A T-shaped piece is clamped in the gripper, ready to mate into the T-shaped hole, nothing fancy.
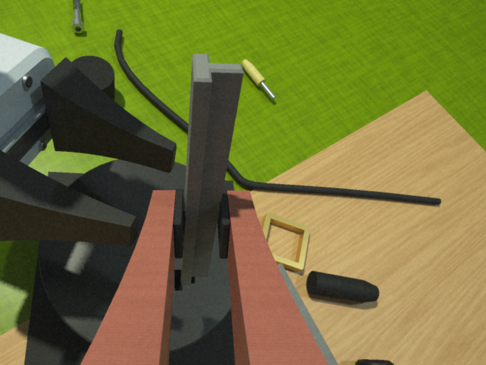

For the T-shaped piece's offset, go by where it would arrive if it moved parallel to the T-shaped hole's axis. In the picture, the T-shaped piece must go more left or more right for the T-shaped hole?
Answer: More right
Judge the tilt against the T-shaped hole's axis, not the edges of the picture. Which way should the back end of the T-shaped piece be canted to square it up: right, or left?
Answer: It should be canted right.
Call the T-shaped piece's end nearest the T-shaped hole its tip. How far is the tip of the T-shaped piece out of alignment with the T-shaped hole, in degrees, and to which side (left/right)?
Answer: 7 degrees, right
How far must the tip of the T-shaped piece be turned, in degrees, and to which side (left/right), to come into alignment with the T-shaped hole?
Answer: 7 degrees, left
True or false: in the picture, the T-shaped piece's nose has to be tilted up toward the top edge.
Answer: True
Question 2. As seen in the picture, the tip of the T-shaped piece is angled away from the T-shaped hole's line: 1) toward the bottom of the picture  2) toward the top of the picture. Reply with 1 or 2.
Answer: 1
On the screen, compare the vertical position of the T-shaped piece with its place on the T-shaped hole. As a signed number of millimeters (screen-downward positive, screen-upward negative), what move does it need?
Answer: -7.0 mm
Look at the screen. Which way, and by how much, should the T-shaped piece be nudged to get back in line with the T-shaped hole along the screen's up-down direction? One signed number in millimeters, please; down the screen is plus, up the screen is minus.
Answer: -7.0 mm
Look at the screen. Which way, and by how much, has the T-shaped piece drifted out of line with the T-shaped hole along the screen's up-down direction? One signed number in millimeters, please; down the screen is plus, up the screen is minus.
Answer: +7.0 mm
